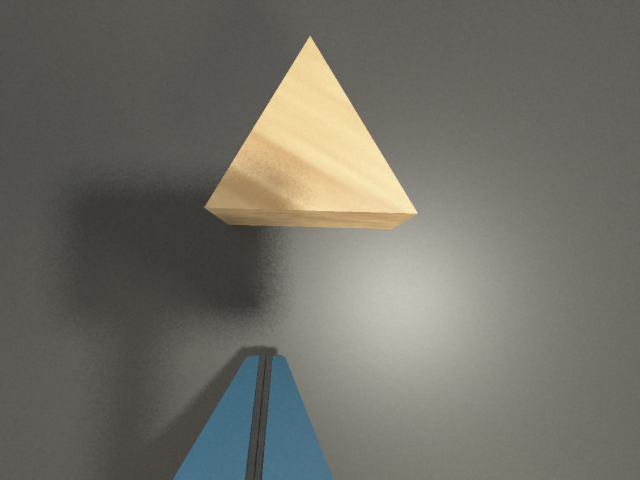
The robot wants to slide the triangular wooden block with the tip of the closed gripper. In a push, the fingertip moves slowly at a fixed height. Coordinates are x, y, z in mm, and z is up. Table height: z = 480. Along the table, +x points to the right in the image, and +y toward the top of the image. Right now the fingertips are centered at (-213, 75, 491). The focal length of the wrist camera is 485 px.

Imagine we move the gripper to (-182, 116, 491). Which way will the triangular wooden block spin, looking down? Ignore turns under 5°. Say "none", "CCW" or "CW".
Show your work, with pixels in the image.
The push goes from (266, 361) to (388, 199).
In the image, it goes mostly up.
The center of mass is at (310, 168).
The push's line passes right of the center of mass.
Pushing up, right of the center of mass, turns it counterclockwise.
Answer: CCW
